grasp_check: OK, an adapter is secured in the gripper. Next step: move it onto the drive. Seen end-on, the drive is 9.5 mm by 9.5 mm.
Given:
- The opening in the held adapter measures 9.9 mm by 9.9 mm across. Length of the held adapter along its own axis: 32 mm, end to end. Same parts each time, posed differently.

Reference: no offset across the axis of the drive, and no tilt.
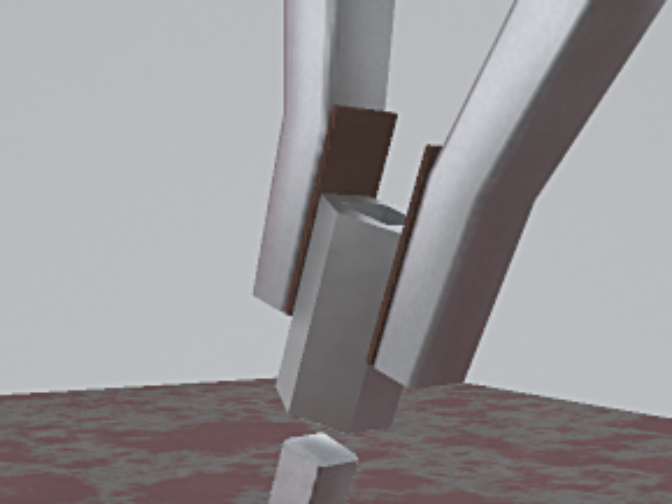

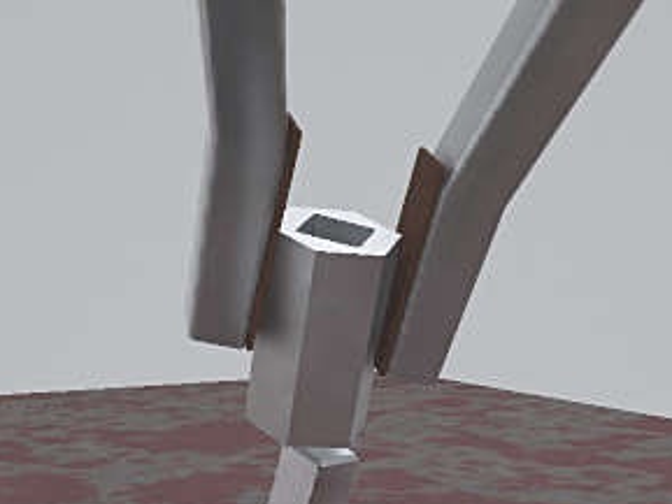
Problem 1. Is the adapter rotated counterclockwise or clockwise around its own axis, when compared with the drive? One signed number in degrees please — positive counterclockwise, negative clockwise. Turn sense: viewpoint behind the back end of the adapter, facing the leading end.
30

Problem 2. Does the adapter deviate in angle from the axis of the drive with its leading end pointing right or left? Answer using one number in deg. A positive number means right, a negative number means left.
5

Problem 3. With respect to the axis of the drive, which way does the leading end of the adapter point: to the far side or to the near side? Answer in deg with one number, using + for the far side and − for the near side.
6
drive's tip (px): [322, 445]

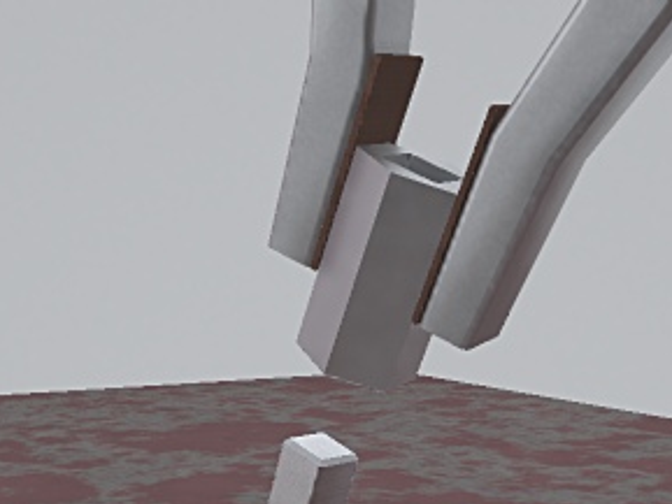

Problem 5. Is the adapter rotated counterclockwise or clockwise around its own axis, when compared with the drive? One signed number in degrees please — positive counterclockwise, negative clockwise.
15

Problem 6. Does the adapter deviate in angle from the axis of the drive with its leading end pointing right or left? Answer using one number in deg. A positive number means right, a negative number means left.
-4

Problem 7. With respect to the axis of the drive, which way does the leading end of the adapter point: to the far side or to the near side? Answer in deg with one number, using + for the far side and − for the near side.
3
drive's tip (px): [322, 445]

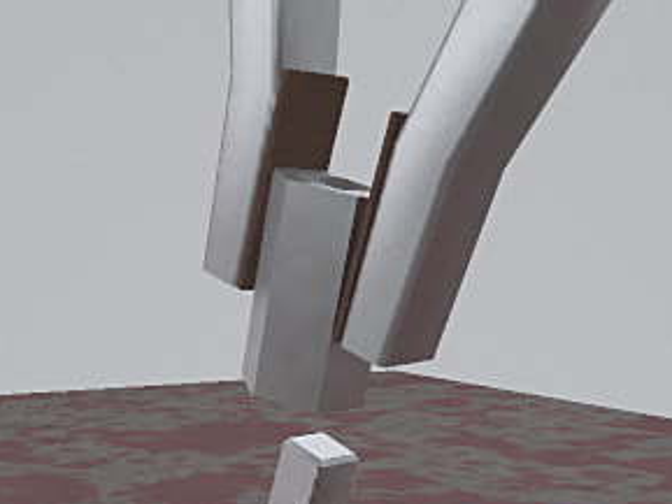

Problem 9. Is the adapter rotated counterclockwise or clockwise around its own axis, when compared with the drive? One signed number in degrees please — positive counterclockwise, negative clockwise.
-1

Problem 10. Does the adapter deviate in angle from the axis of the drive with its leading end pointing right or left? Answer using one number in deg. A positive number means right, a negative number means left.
4

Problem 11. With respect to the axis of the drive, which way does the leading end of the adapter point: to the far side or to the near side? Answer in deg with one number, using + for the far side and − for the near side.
-3
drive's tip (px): [322, 445]

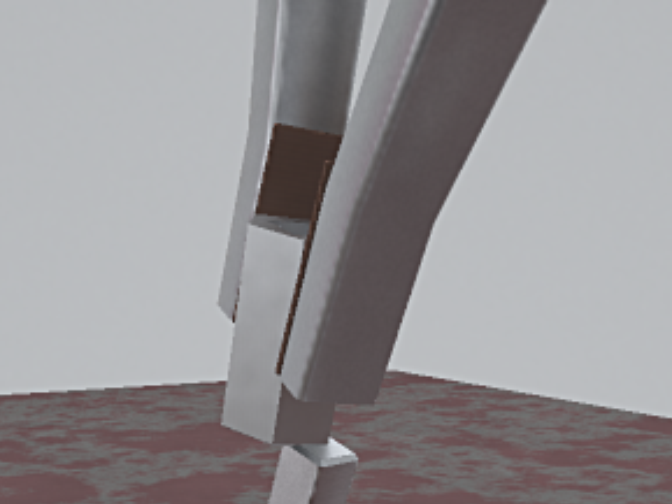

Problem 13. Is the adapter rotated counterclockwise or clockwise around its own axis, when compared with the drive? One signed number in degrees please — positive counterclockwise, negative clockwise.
-17

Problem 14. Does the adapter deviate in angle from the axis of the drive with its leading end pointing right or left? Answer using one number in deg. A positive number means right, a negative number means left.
5

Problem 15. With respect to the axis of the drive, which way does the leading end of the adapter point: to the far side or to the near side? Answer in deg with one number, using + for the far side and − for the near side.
-4
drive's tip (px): [322, 445]

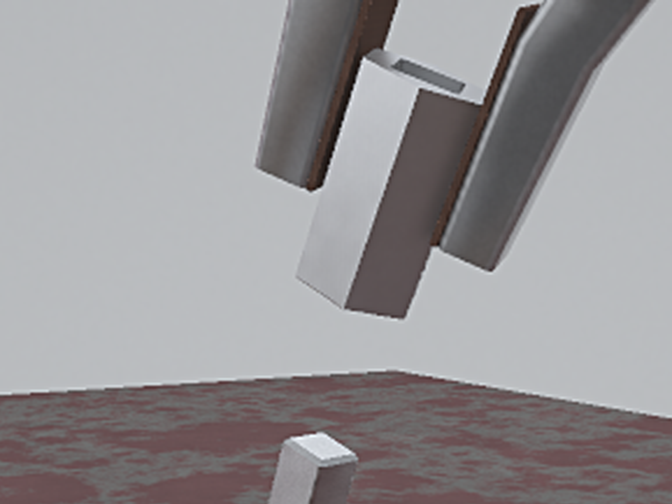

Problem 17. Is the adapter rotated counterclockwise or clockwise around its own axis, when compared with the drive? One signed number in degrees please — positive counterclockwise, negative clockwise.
35

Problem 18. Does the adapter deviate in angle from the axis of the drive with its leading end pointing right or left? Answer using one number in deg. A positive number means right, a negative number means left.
-4

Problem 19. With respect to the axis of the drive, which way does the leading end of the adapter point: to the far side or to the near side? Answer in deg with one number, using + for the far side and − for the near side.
5
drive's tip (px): [322, 445]

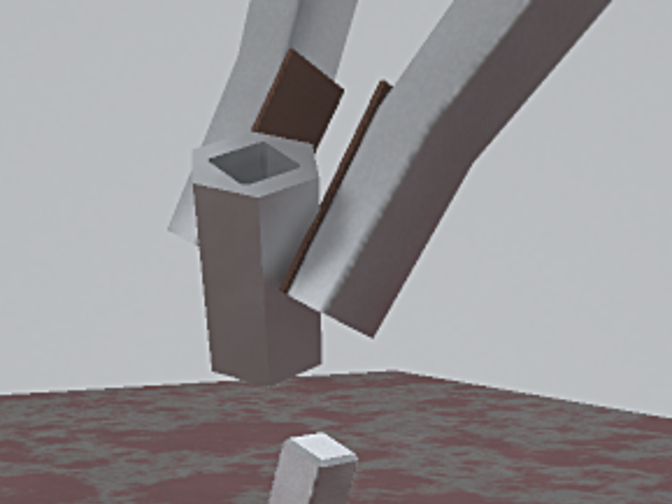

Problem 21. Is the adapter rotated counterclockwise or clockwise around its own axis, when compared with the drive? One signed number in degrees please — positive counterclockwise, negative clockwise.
-6

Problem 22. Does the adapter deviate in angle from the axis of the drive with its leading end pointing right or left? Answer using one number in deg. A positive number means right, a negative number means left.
13

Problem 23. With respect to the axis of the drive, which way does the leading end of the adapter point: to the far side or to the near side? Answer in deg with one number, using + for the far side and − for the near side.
17
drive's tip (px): [322, 445]

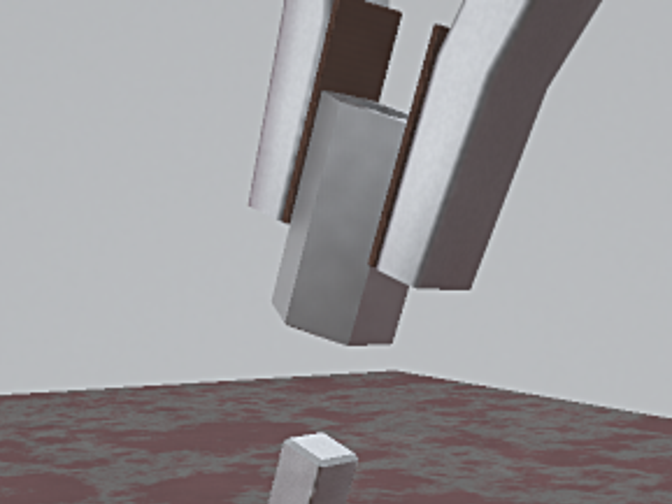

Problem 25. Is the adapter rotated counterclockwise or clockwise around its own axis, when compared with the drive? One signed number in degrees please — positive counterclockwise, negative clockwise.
0

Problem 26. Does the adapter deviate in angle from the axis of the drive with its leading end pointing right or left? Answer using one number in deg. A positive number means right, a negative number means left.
-1

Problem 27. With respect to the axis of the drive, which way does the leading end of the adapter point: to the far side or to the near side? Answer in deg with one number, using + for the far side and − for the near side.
-2
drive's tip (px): [322, 445]
